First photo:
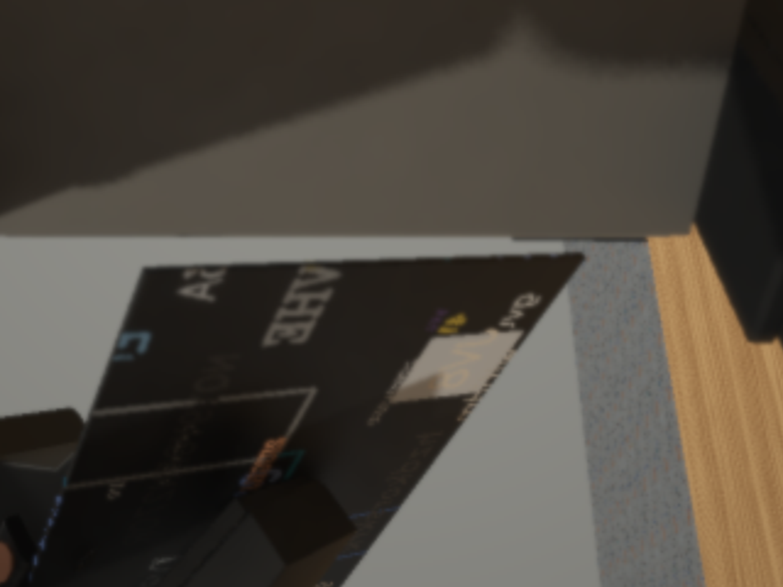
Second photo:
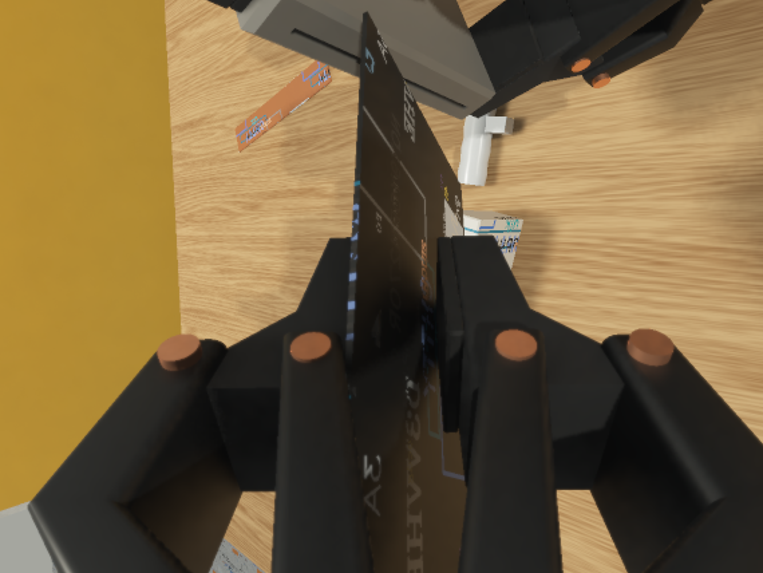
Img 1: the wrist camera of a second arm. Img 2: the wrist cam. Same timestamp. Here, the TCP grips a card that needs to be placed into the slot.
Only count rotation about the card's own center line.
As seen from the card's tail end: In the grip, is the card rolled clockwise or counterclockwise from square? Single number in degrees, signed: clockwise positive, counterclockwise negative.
-22
